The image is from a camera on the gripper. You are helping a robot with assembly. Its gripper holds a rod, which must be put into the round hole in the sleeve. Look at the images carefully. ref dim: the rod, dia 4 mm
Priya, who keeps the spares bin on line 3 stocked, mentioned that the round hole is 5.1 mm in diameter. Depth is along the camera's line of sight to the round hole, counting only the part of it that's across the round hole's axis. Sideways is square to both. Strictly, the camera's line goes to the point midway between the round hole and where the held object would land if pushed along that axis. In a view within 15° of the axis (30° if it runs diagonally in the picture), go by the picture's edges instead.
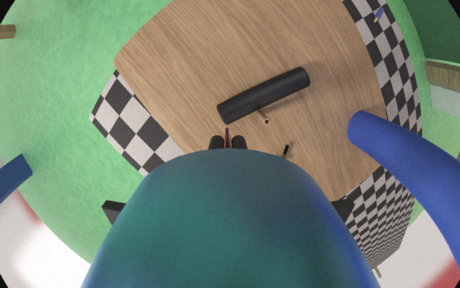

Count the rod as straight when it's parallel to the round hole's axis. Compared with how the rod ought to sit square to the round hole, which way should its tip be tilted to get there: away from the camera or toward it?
Away from the camera

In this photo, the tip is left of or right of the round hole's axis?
Left

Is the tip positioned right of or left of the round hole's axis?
Left
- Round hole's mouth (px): (267, 121)
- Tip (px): (226, 129)
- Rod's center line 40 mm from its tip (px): (227, 145)
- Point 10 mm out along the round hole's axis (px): (269, 124)
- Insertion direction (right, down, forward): [-0.02, -0.41, 0.91]
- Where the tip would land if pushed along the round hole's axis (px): (226, 128)
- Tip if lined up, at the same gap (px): (267, 122)
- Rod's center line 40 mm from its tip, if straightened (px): (226, 142)
